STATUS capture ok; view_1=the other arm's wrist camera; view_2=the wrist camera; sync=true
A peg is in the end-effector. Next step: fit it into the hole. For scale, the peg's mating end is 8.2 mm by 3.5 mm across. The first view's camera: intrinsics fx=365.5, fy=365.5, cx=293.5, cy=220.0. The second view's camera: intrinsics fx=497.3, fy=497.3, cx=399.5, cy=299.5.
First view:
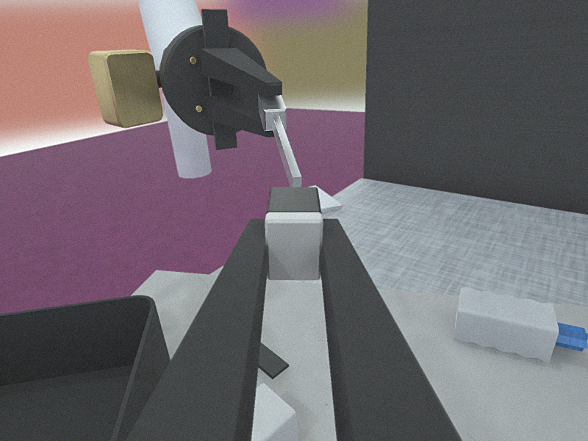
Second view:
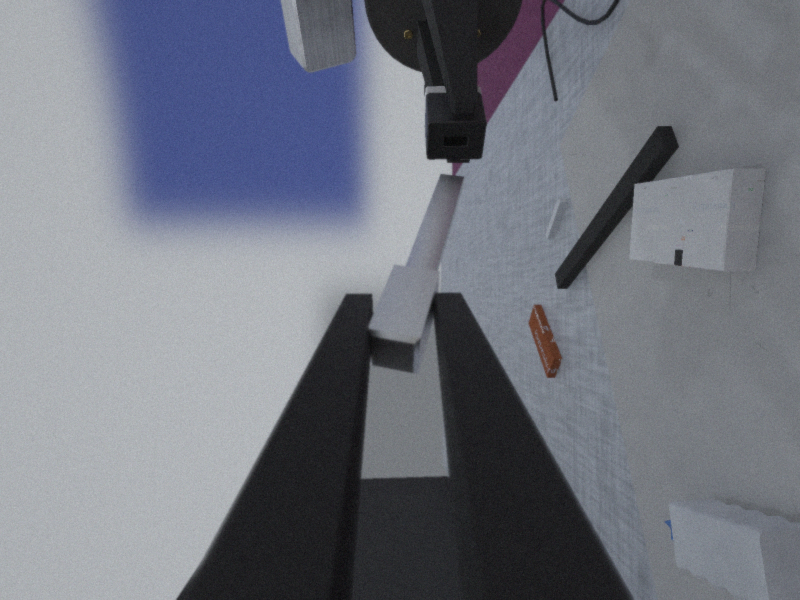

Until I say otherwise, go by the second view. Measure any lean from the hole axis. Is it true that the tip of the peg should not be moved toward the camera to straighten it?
No
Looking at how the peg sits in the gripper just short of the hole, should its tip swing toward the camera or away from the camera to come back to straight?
Its tip should swing 13° toward the camera.
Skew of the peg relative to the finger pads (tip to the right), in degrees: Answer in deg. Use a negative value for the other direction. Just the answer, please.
14
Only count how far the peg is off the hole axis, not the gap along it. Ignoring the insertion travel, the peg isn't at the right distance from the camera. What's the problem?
It's too far from the camera.
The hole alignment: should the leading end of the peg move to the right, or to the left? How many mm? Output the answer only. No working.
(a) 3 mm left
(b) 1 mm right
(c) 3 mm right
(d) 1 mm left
c
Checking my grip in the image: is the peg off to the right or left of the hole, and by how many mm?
Left, 3 mm
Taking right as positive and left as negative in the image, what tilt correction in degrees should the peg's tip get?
-12°
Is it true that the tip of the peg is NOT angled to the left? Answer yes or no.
yes
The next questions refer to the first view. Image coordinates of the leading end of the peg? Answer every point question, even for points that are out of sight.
x=297, y=185
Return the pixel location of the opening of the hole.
x=293, y=214
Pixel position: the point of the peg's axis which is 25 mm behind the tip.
x=285, y=152
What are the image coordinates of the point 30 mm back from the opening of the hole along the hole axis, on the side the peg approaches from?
x=293, y=182
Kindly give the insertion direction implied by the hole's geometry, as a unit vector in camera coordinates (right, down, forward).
[0.00, 0.46, -0.89]
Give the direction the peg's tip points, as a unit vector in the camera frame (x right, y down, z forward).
[0.19, 0.65, -0.74]
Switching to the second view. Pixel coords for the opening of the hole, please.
x=455, y=141
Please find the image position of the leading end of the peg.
x=452, y=179
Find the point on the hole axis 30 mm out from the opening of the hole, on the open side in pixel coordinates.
x=462, y=197
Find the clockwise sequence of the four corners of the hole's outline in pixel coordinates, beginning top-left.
x=444, y=137, x=468, y=136, x=467, y=146, x=443, y=146
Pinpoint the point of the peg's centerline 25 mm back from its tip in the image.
x=438, y=219
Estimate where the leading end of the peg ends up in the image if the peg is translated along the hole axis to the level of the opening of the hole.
x=448, y=144
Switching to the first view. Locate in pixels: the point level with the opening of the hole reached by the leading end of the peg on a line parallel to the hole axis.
x=297, y=207
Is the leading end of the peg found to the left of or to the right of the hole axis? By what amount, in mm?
Right, 1 mm
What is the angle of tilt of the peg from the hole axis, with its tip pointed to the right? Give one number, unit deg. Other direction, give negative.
11
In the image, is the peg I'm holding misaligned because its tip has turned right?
Yes
